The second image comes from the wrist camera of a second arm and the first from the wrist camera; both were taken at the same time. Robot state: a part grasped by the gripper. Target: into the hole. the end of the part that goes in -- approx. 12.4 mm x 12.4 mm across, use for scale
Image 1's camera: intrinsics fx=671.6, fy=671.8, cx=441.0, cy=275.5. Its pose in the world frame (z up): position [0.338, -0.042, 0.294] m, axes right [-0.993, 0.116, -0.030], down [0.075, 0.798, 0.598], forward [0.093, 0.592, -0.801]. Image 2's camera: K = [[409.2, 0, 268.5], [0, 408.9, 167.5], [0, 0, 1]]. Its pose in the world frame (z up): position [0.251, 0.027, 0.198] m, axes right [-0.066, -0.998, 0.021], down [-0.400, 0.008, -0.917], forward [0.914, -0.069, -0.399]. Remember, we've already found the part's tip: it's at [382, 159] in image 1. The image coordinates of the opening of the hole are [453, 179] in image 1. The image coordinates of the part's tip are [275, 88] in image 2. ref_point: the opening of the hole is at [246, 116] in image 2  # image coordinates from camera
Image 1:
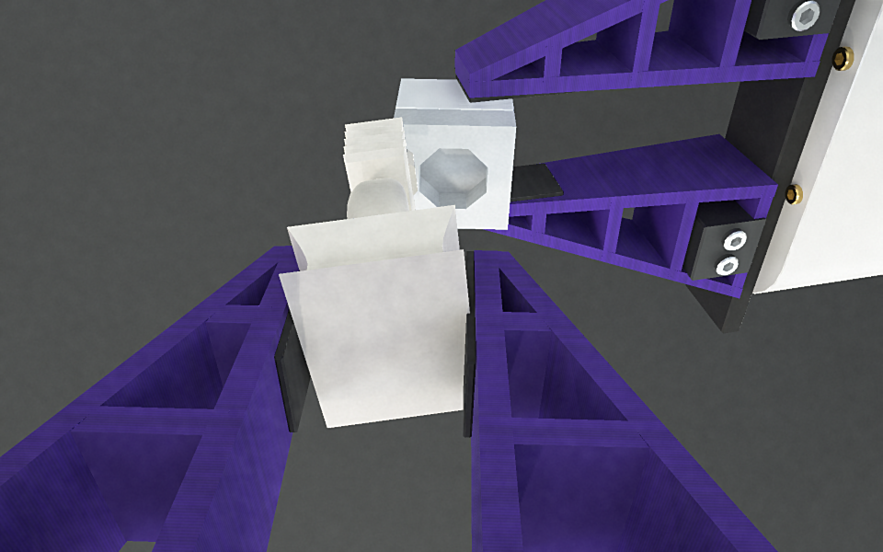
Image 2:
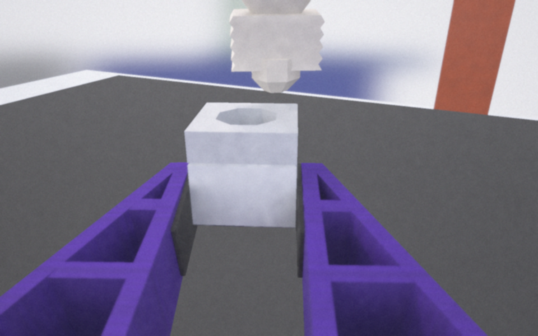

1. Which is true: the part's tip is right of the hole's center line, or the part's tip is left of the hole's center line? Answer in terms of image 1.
left

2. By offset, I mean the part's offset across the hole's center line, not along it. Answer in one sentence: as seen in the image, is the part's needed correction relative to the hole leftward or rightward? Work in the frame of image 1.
Its needed correction is rightward.

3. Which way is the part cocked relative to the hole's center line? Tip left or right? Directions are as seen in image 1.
left

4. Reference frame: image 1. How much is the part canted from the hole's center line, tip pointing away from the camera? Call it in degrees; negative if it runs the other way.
1

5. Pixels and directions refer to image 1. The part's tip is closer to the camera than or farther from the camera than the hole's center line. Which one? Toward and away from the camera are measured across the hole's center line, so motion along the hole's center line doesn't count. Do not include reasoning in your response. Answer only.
closer

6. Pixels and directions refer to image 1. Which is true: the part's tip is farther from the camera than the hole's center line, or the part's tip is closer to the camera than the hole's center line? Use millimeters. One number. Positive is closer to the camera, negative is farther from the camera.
4.7

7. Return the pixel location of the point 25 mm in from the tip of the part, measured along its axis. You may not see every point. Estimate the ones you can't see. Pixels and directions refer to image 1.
[384, 229]

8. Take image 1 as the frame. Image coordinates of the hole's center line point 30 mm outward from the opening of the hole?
[450, 266]

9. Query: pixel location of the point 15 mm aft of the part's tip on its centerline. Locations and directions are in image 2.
[275, 31]

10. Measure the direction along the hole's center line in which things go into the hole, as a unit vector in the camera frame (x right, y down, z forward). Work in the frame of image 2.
[0.00, 0.92, 0.40]

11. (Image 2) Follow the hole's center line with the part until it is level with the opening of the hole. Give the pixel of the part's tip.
[275, 101]

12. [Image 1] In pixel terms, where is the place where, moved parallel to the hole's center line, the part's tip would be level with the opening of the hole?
[384, 151]

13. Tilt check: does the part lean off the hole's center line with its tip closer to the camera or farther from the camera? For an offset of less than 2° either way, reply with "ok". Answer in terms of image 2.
farther

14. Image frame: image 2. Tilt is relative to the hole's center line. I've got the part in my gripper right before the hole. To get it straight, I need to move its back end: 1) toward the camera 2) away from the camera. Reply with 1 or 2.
2
